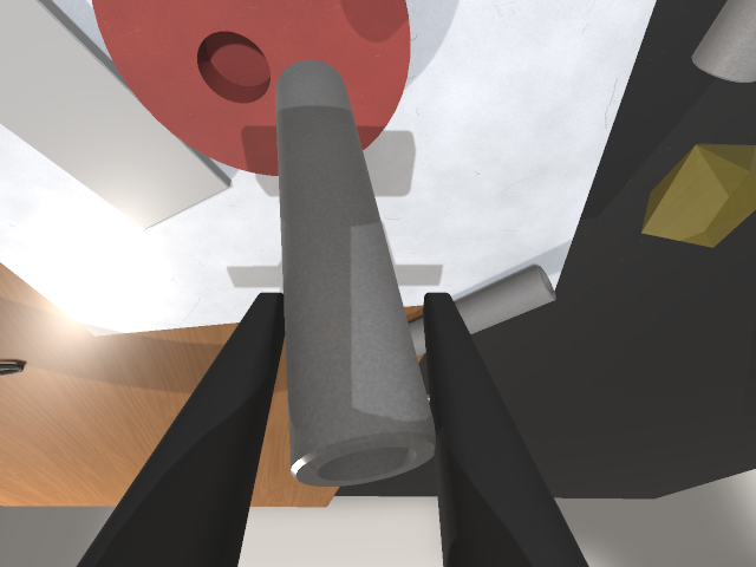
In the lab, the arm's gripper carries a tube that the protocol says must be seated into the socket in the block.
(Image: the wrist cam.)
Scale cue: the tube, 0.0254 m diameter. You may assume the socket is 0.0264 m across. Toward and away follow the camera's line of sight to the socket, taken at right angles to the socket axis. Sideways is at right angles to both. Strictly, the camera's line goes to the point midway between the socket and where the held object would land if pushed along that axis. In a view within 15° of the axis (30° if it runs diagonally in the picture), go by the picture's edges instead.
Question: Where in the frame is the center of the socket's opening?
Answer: (234, 69)
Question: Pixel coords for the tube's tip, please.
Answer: (311, 96)
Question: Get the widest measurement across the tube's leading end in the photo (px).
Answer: 73 px
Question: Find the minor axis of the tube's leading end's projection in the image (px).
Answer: 69 px
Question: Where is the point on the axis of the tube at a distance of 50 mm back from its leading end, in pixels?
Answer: (325, 184)
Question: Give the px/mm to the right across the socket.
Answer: 3.0
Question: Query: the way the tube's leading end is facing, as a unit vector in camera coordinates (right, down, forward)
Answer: [-0.18, -0.77, 0.61]
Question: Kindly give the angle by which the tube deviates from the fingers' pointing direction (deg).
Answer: 12°
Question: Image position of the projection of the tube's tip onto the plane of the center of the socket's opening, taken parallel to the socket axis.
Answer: (315, 74)
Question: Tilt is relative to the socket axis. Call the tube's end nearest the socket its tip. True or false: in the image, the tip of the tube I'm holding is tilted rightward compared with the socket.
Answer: False
